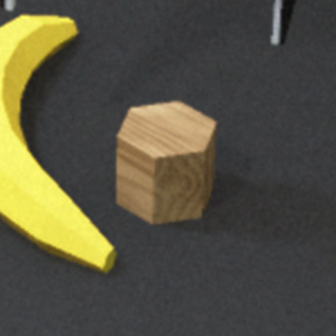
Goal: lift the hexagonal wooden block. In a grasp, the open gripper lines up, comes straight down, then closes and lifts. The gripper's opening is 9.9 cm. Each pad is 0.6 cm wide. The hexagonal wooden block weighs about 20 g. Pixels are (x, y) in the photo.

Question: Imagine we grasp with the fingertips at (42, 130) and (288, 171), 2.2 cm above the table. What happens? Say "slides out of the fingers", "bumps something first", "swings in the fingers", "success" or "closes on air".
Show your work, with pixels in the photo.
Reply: Way in: clear.
The fingers overlap it by 1.0 cm from their tips.
Width at the pads: 3.3 cm
Once gripped, the pads press on it head-on.
Weight: about 20 g
Center of mass: (165, 162), 0.1 cm horizontally from the middle of where it's gripped
The pads can hold that.
Answer: success
